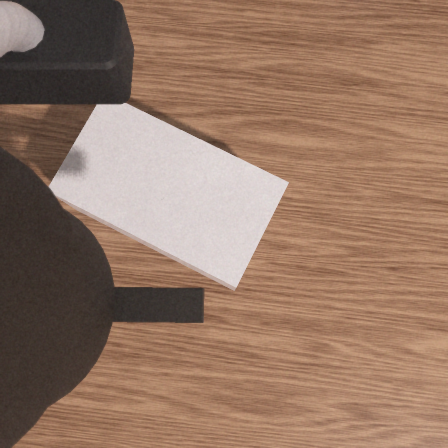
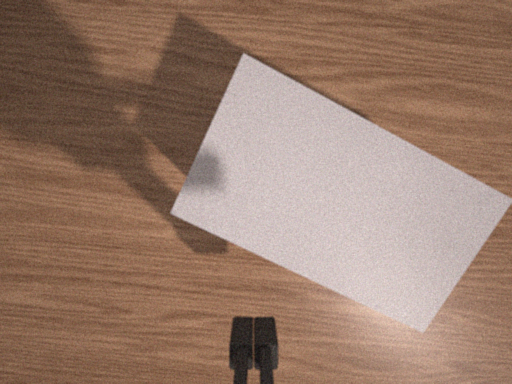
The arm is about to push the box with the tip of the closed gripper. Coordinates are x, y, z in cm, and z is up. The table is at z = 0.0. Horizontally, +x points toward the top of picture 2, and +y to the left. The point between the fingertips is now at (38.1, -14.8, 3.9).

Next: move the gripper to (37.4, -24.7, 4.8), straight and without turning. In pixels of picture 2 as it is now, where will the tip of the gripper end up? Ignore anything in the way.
(467, 355)

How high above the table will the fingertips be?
4.8 cm

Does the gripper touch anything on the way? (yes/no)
no
